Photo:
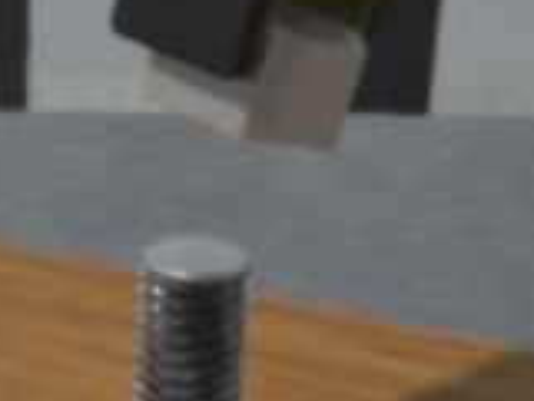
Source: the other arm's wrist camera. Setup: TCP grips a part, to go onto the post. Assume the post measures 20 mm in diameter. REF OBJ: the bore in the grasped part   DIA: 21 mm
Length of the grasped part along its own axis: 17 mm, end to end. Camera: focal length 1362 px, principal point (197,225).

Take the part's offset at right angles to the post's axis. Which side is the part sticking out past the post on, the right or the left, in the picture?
right
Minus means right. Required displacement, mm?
5 mm
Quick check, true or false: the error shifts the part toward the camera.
True
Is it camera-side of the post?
Yes.
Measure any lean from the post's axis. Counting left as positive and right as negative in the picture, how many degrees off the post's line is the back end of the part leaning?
-13°
